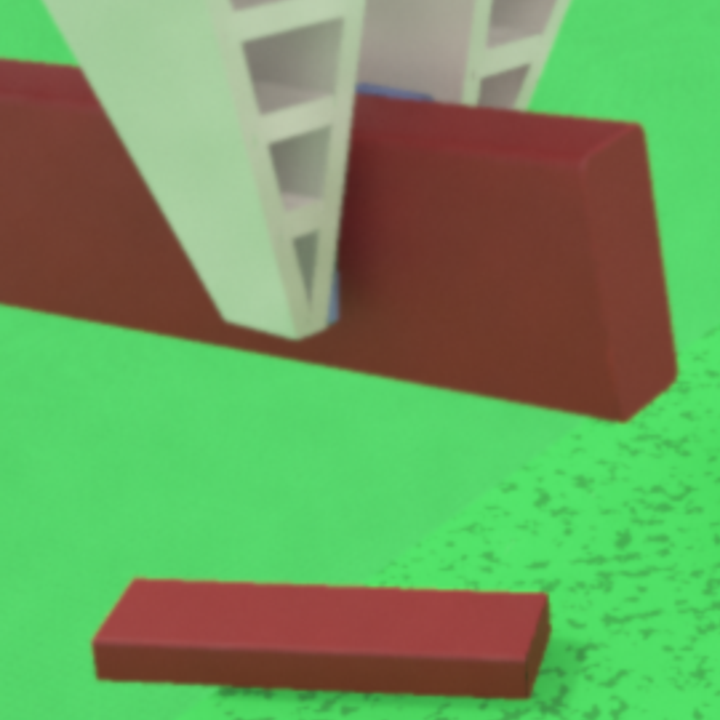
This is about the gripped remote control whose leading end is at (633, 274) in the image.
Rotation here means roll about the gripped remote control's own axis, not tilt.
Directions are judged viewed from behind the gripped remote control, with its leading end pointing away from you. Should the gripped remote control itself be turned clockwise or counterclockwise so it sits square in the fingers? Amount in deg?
9° counterclockwise
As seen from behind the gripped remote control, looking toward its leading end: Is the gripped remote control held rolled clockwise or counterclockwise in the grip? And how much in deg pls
9° clockwise
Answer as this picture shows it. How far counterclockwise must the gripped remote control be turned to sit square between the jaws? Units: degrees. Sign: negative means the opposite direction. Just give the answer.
-9
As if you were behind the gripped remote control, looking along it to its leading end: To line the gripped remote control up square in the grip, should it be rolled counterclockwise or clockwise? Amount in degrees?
9° counterclockwise
